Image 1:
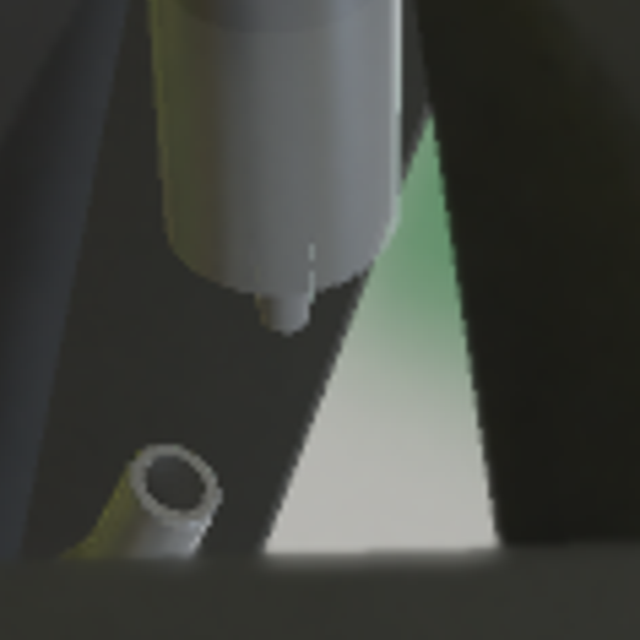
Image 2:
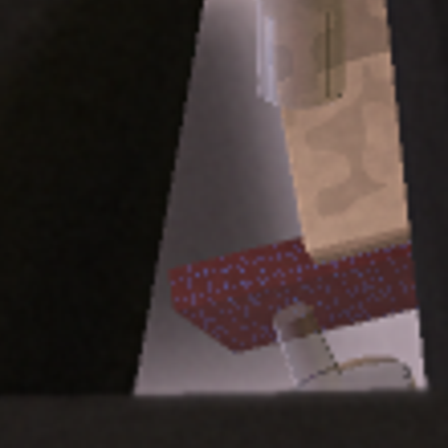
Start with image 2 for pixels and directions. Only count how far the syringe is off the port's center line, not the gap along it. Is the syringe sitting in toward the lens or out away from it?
in
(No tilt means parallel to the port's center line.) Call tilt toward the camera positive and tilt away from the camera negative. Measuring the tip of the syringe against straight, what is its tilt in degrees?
-10°
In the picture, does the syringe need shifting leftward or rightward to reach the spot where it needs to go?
It needs shifting rightward.
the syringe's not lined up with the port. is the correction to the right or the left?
to the right
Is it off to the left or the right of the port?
left
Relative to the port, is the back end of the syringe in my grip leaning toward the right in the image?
Yes
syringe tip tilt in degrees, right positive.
-21
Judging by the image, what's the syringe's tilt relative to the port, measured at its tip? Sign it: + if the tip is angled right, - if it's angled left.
-21°
